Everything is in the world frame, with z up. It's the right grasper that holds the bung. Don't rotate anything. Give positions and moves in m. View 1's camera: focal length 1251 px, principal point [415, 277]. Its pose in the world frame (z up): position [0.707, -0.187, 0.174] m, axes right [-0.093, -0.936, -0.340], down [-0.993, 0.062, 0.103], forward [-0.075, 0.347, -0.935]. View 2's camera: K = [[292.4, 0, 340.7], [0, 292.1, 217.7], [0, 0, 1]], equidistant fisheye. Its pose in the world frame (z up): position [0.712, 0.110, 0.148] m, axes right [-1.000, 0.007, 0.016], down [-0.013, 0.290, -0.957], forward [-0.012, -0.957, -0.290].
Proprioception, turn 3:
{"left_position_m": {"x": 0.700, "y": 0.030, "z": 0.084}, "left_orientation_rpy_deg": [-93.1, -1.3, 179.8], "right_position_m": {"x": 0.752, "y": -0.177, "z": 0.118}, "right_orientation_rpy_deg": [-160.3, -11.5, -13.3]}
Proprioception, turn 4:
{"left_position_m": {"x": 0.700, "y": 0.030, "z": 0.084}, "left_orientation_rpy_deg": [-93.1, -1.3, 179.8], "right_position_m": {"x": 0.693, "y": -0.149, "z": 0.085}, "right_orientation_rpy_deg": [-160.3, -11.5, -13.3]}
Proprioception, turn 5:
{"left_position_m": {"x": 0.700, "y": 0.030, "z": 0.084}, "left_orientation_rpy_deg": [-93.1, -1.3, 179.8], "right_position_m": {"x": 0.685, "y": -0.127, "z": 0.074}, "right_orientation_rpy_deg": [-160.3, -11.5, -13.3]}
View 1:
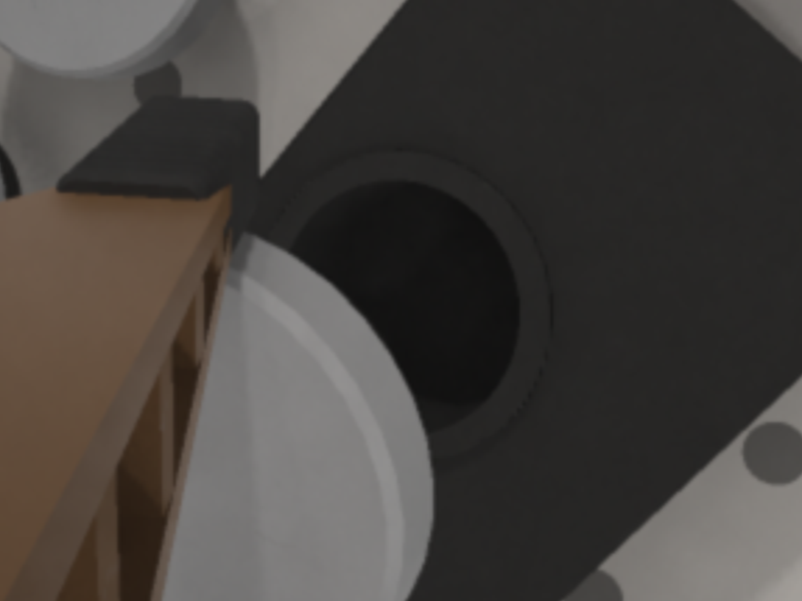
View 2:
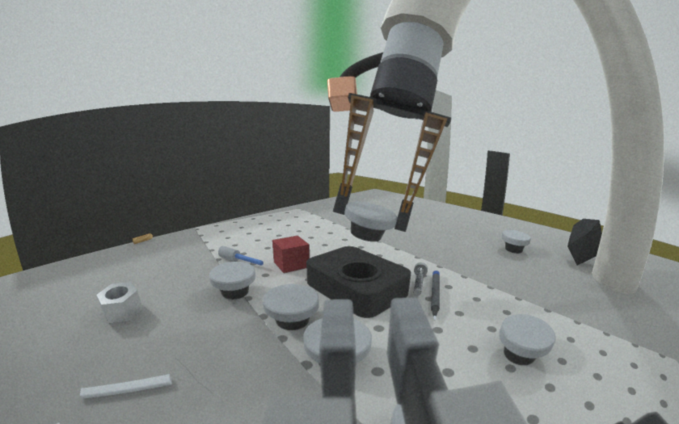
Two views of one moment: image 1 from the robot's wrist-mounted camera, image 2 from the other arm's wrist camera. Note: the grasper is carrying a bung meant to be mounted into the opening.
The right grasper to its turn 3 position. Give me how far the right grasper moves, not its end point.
{"x": 0.067, "y": -0.050, "z": 0.044}
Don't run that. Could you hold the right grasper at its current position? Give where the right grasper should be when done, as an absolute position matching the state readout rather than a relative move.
{"x": 0.685, "y": -0.127, "z": 0.074}
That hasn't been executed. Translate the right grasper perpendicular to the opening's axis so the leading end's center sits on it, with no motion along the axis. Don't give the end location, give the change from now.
{"x": 0.004, "y": 0.000, "z": 0.000}
